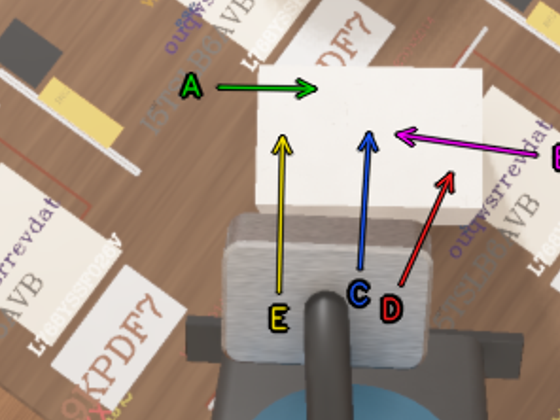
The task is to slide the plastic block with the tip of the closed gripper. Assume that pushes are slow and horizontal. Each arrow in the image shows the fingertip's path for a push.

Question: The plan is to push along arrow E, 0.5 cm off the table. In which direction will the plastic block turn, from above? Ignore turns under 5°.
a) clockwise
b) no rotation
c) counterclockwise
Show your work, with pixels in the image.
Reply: The push goes from (279, 292) to (282, 137).
In the image, it goes mostly up.
The center of mass is at (368, 149). Projected to the push's height, it's at (367, 159).
The push's line passes left of the center of mass.
Pushing up, left of the center of mass, turns it clockwise.
Answer: a
